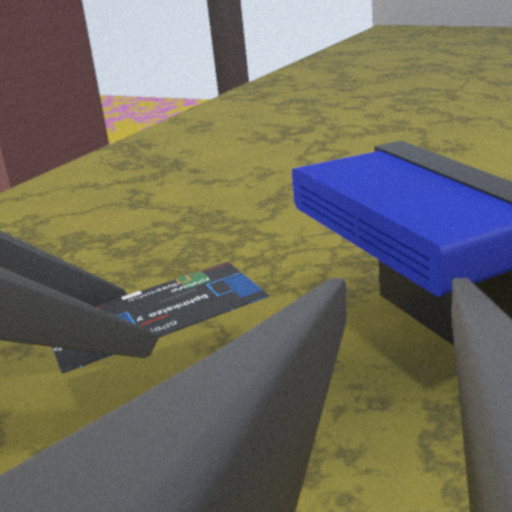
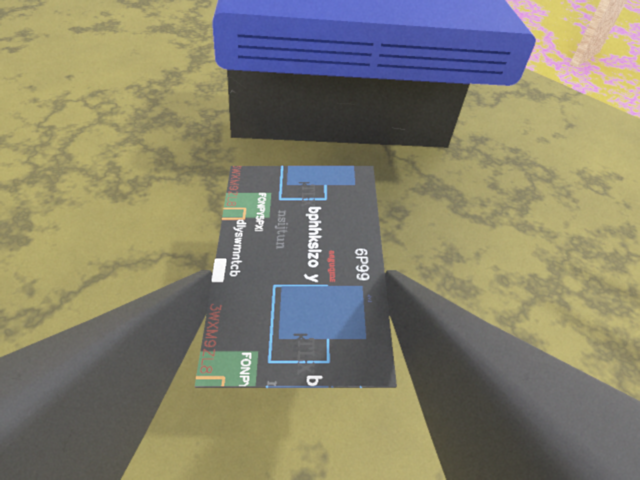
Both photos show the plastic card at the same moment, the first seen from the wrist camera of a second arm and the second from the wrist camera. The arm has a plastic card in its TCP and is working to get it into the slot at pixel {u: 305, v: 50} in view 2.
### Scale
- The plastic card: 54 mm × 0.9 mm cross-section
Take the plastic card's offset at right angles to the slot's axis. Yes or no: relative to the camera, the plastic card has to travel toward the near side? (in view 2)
Yes
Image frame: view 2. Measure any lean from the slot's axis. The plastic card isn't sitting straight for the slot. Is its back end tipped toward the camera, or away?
Away
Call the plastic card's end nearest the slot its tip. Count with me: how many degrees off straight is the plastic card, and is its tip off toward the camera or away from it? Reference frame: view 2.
5 degrees, toward the camera.
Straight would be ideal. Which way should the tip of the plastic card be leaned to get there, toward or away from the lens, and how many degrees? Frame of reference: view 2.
Away from the lens, 5°
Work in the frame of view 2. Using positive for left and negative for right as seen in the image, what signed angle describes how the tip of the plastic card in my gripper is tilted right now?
-2°
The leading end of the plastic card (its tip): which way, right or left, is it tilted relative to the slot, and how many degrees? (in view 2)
Right, 2°
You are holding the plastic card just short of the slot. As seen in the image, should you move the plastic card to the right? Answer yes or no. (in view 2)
Yes
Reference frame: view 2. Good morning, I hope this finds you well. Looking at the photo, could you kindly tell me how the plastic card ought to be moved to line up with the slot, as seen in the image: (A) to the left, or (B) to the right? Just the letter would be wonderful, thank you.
B
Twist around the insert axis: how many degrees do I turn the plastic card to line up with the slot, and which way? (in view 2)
5°, clockwise
